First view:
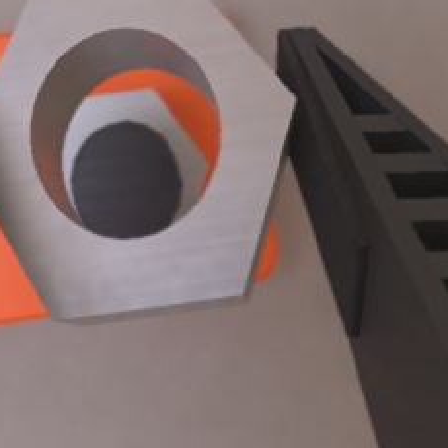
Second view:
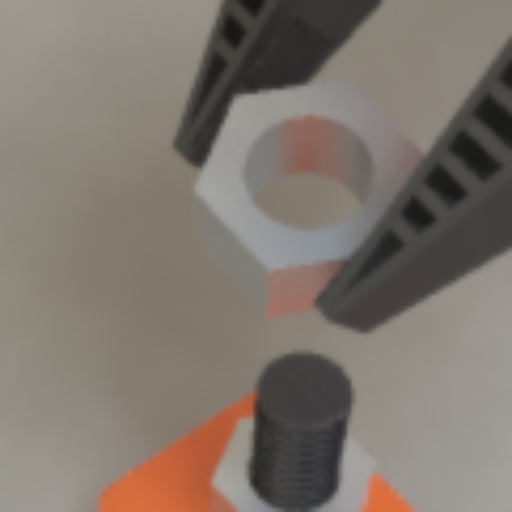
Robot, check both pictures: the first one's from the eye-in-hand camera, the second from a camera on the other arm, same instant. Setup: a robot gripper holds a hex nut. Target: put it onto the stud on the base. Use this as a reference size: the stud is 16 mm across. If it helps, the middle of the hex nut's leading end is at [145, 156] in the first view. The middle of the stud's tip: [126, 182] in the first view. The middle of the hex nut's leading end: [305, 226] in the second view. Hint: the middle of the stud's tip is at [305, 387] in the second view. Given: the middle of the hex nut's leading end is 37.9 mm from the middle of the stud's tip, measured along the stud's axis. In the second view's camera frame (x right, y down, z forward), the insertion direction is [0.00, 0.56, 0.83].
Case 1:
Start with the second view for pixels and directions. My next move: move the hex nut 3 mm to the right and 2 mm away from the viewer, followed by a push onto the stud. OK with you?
Not yet. Tilt the hex nut's tail end 15° away from the viewer, pivoting on its leading end. Then make that move, and slide it straight on.

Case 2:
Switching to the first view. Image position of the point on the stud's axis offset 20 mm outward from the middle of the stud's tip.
[132, 188]

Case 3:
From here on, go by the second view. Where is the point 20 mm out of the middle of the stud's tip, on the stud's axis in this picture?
[315, 305]

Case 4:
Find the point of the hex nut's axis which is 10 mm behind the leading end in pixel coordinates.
[307, 187]

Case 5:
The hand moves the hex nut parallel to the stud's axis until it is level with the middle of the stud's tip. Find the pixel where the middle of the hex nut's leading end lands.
[286, 393]

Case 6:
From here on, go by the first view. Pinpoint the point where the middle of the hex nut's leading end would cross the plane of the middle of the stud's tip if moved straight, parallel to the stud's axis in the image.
[130, 156]
